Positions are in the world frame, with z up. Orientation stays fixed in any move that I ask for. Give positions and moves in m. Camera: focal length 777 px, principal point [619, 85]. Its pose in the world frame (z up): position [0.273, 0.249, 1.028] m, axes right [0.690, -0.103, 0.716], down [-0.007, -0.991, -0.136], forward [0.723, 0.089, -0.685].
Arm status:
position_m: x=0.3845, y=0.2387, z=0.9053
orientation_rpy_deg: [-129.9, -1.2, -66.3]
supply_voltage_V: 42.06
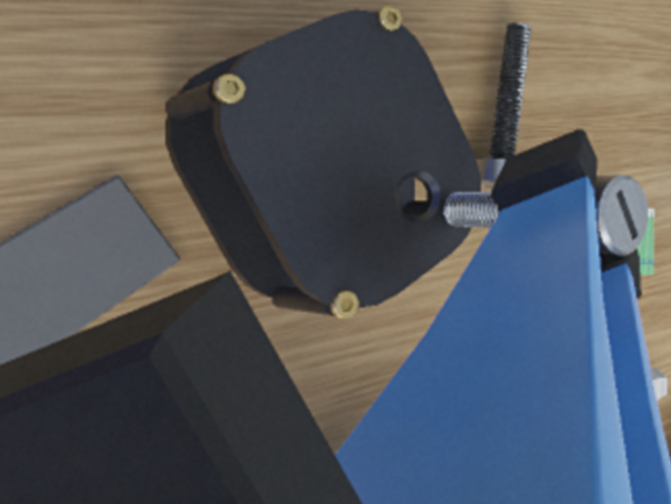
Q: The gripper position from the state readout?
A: x=0.3845, y=0.2387, z=0.9053
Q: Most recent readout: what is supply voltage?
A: 42.06 V
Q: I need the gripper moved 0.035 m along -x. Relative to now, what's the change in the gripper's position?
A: x=-0.0350, y=0.0000, z=0.0000
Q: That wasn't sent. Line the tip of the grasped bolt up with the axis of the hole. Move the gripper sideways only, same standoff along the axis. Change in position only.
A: x=-0.0083, y=0.0038, z=0.0000
